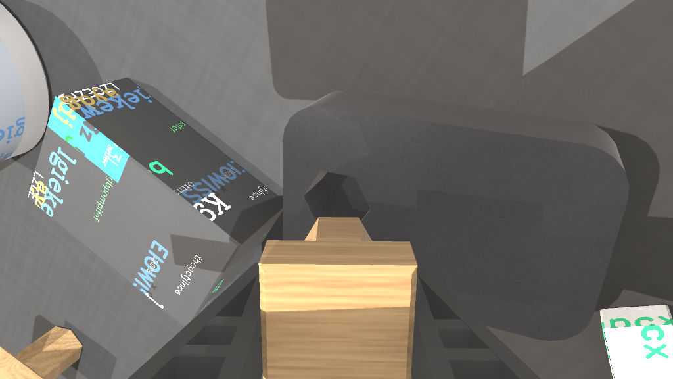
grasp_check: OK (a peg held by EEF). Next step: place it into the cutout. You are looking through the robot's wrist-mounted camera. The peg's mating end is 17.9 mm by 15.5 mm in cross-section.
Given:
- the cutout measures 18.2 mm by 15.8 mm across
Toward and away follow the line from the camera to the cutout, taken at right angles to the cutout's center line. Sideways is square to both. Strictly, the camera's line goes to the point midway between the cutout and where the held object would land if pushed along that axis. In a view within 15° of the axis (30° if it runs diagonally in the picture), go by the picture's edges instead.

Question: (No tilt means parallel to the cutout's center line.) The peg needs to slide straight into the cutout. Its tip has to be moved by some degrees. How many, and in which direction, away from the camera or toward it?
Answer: 17 degrees, toward the camera.
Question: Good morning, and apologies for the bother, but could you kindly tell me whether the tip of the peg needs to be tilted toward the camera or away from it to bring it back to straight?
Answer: Toward
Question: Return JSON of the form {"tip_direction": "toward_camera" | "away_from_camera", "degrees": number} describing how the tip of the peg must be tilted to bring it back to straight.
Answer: {"tip_direction": "toward_camera", "degrees": 17}
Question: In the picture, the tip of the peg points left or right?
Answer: left
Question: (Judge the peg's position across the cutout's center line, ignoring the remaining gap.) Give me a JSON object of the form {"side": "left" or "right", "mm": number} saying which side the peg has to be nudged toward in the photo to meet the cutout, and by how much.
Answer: {"side": "left", "mm": 7}
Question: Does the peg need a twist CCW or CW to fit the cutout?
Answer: It needs a 3° twist CW.
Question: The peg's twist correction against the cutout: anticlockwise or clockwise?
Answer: The twist correction is clockwise.
